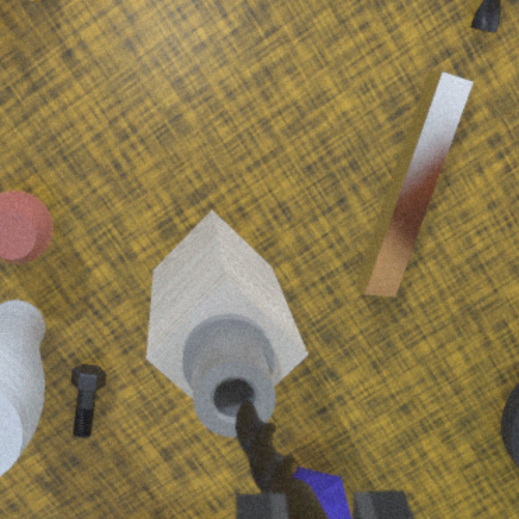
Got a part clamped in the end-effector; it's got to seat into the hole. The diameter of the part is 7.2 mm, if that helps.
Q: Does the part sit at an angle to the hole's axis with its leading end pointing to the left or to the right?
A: Left

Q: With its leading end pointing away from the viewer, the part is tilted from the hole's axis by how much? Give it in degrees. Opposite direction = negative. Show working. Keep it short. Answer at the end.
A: Leading end at (249, 418)
30 mm back along its center line: (275, 472)
If it were straight, that would be at (266, 501)
The difference has a component of 25.4 px toward the viewer
At about 5.73 px/mm, that's 25.4 / 5.73 = 4.4 mm
Its rear end leans asin(4.4 / 30) = 8° that way, so its leading end points away from the viewer
So: 8

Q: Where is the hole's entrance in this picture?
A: (234, 399)

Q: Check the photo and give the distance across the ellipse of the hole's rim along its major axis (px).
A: 42

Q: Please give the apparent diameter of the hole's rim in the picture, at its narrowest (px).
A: 38

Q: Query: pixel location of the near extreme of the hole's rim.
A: (231, 380)

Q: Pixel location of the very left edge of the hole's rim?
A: (214, 403)

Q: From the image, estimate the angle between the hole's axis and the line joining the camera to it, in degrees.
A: 24

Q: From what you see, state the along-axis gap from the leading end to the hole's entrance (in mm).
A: 8.3

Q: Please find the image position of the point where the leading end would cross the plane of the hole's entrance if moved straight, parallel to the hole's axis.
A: (246, 400)

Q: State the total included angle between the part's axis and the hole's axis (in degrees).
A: 9
